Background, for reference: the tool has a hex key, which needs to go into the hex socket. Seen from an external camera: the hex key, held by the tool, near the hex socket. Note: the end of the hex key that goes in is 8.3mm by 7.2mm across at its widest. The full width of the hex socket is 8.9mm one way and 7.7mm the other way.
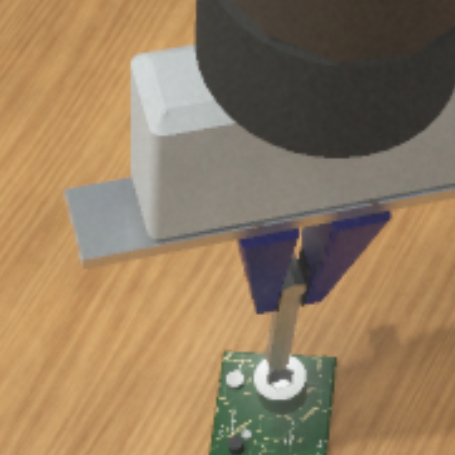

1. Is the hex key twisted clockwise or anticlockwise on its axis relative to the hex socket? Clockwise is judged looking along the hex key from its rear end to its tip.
Anticlockwise
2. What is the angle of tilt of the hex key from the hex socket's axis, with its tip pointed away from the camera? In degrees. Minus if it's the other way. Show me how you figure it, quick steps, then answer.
Tip at (276, 361)
50 mm back along its center line: (289, 288)
If it were straight, that would be at (262, 284)
The difference has a component of 7.8 px nearer to the camera
At about 2.72 px/mm, that's 7.8 / 2.72 = 2.9 mm
Its rear end leans asin(2.9 / 50) = 3° that way, so its tip points further from the camera
So: 3
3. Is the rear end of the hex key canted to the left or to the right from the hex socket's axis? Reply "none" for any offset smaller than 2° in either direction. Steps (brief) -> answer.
Tip at (276, 361)
50 mm back along its center line: (289, 288)
If it were straight, that would be at (262, 284)
The difference has a component of 25.7 px to the right
At about 3.19 px/mm, that's 25.7 / 3.19 = 8.1 mm
Its rear end leans asin(8.1 / 50) = 9° that way, so its tip points to the left
So: Right
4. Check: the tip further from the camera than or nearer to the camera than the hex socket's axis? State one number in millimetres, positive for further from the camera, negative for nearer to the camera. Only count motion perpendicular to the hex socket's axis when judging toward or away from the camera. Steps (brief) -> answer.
Tip at (276, 361), hex socket at (279, 376)
Gap along the axis ≈ 11.3 mm
Pushed straight in, it lands at (279, 376)
Its miss has a component of 0.1 px further from the camera
Scale that way ≈ 2.54 px/mm
Offset = 0.1 / 2.54 = 0.0 mm
So: 0.0
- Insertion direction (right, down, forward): [0.08, 0.45, 0.89]
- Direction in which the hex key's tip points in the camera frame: [-0.09, 0.43, 0.90]
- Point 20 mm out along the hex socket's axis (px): (274, 348)
